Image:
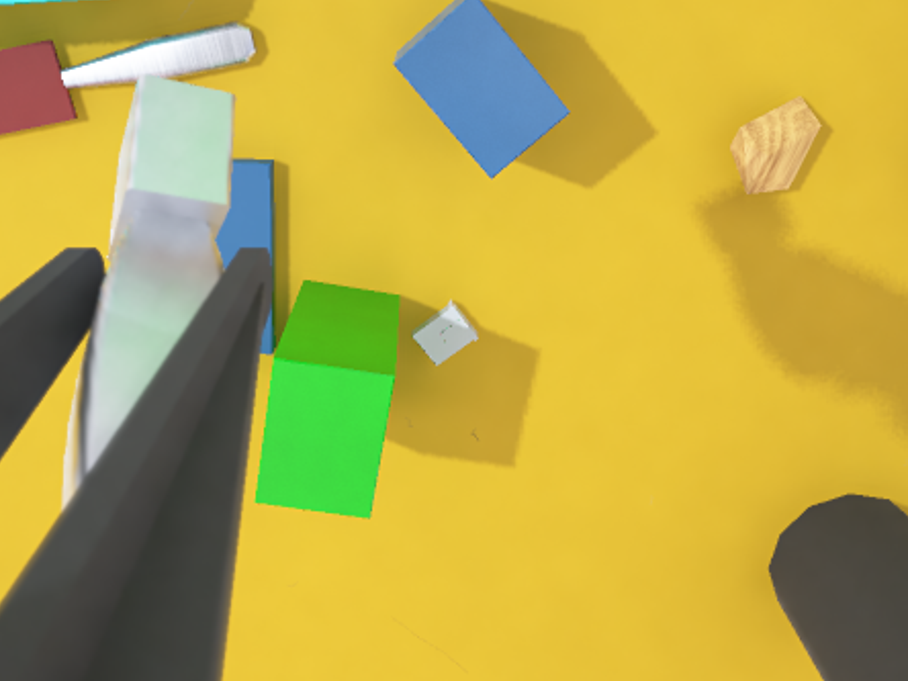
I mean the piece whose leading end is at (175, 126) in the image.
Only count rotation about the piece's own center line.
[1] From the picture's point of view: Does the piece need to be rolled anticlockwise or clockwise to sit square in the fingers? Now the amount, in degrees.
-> Anticlockwise, 25 degrees
